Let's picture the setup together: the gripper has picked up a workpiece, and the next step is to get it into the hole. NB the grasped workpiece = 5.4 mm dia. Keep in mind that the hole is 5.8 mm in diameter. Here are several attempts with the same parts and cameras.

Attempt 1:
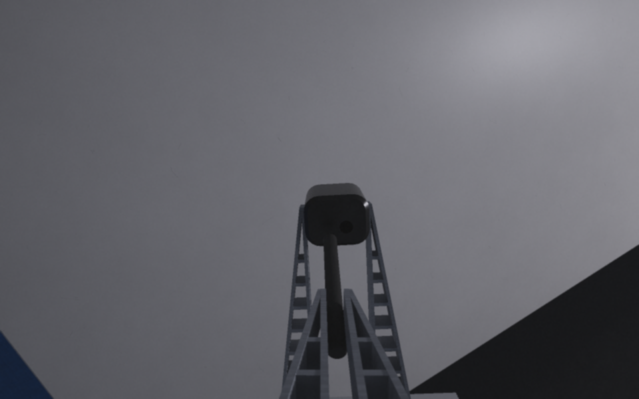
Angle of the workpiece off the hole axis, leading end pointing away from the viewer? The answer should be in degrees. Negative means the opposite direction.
-16
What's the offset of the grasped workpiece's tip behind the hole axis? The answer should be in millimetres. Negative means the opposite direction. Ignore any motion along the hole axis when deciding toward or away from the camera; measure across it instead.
0
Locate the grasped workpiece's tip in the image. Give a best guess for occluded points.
(329, 238)
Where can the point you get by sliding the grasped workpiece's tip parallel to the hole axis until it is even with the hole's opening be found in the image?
(329, 230)
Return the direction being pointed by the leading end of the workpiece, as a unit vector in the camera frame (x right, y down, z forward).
[0.00, -0.48, 0.88]
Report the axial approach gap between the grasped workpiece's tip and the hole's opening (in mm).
11

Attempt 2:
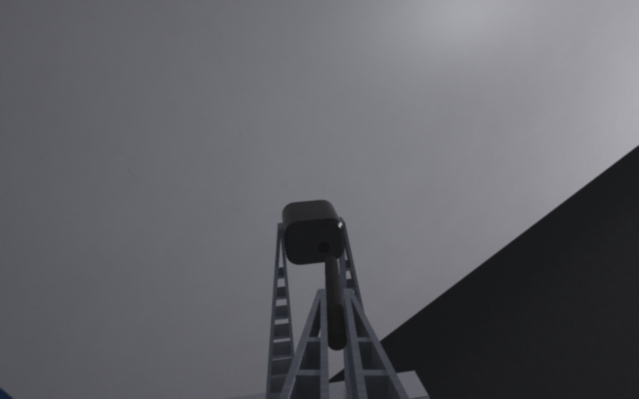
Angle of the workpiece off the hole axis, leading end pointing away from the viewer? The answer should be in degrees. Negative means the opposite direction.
9
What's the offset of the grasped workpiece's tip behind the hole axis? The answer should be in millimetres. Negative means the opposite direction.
-4
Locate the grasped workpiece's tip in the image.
(331, 261)
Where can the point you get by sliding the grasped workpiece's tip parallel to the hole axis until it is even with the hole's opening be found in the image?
(323, 239)
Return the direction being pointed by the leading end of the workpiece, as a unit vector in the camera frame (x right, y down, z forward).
[0.02, -0.22, 0.97]
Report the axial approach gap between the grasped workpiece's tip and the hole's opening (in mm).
21

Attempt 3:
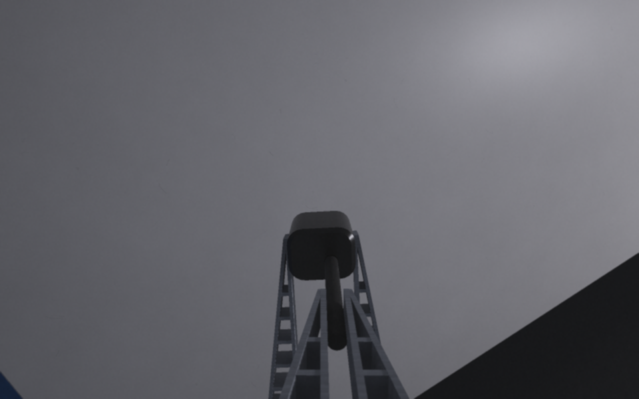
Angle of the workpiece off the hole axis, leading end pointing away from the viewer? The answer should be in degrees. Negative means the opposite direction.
0
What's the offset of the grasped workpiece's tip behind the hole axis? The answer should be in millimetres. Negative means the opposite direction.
0
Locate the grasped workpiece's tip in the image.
(331, 261)
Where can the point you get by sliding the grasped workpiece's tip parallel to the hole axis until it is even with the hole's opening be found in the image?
(331, 261)
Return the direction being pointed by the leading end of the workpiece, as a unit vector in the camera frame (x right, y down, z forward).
[0.02, -0.22, 0.97]
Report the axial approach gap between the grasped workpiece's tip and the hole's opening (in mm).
0

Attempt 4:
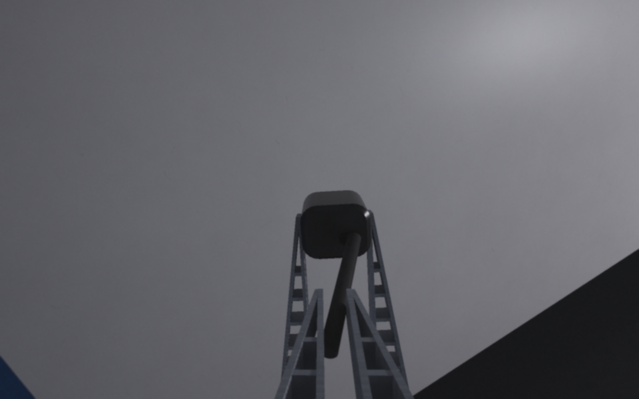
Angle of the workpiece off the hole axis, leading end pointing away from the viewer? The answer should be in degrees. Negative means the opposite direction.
-14
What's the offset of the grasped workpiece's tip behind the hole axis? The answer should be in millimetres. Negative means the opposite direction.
0
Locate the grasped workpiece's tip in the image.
(354, 237)
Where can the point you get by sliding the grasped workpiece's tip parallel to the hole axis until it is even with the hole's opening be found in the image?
(354, 236)
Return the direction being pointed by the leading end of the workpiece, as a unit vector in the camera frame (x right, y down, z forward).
[0.23, -0.50, 0.84]
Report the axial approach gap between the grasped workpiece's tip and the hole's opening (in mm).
1

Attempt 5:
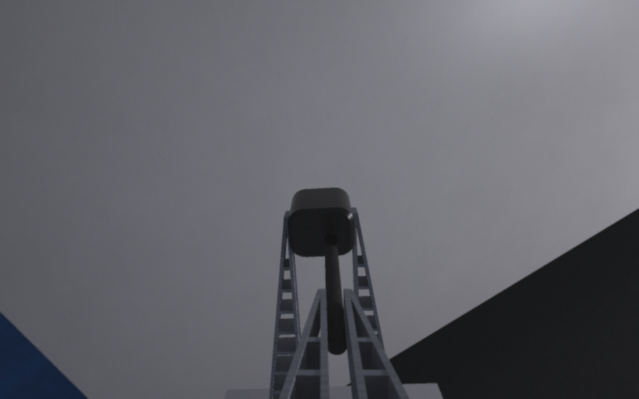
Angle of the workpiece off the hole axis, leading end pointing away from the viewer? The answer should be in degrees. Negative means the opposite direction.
0
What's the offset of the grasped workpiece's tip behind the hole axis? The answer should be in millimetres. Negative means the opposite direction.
1
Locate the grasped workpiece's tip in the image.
(331, 250)
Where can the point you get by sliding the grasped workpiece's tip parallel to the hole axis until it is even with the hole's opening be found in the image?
(330, 242)
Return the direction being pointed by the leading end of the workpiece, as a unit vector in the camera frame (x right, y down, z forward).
[0.02, -0.34, 0.94]
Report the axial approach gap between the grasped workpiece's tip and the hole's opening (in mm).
7

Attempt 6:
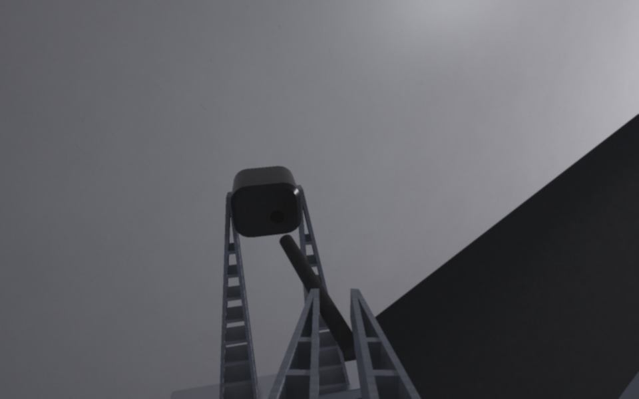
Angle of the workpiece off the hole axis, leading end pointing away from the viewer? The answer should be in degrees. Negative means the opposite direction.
-13
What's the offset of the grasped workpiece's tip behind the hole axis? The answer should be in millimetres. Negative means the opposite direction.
6
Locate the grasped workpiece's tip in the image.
(285, 239)
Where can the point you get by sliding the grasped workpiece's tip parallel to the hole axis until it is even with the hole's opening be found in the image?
(283, 228)
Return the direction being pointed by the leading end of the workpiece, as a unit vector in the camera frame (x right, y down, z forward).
[-0.41, -0.48, 0.78]
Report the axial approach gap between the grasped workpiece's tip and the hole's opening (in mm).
10
